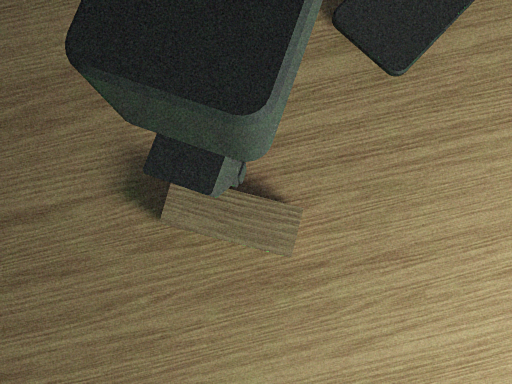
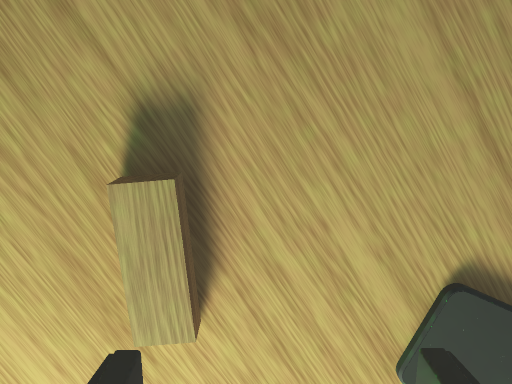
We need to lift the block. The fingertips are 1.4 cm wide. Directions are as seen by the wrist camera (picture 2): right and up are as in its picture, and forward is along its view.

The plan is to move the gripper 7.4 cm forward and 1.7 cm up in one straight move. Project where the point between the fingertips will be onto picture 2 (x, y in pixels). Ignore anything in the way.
[270, 270]

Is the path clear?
Yes

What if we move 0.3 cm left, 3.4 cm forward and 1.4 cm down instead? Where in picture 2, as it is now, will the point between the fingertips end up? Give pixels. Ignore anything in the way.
[266, 369]

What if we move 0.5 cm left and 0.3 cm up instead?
[264, 362]

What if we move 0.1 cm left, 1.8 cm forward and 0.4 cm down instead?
[272, 359]

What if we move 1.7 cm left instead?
[223, 371]

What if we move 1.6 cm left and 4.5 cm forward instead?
[235, 323]

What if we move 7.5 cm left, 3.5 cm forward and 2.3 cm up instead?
[85, 273]

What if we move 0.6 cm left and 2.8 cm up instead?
[260, 281]
